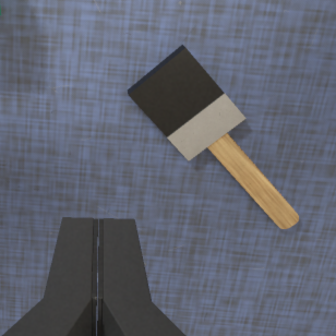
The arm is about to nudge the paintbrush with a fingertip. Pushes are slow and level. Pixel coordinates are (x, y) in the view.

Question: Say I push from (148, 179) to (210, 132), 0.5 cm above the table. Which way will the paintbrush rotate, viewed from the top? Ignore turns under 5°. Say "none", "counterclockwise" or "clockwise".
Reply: none
